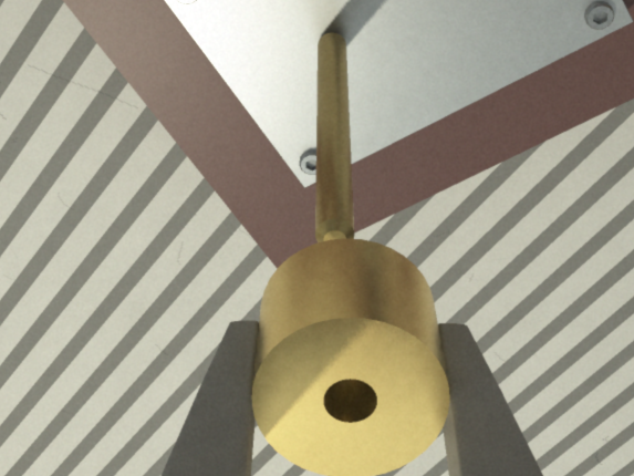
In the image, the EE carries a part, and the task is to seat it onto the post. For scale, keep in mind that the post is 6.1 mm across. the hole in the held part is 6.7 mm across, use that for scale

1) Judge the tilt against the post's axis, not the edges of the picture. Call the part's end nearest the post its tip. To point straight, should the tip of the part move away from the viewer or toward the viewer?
toward

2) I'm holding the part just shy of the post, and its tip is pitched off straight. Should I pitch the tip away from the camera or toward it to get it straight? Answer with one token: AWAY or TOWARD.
TOWARD

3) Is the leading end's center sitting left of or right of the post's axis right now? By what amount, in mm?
Right, 1.6 mm

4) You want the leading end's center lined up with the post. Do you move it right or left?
Left

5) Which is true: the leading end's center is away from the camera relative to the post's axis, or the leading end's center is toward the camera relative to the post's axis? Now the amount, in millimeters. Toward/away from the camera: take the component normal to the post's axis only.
Away, 0.6 mm
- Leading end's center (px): (347, 313)
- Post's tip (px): (334, 239)
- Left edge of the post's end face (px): (323, 239)
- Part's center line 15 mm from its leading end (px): (349, 380)
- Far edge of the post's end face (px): (335, 248)
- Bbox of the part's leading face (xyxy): [261, 237, 433, 383]
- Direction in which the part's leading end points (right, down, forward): [0.03, -0.39, 0.92]
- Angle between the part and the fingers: 7 deg
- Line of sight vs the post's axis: 37 deg
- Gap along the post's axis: 16.3 mm
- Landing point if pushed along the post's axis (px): (345, 242)
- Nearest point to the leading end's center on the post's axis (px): (336, 310)
